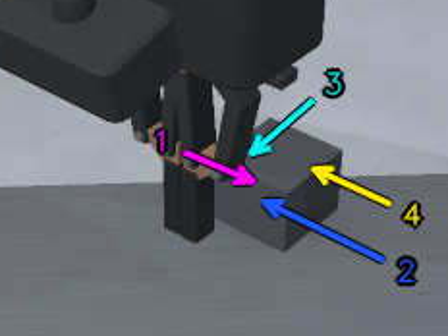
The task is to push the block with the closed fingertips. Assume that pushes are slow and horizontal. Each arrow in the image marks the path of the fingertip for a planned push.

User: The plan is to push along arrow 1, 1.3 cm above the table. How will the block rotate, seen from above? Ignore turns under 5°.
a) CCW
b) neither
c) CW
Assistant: b
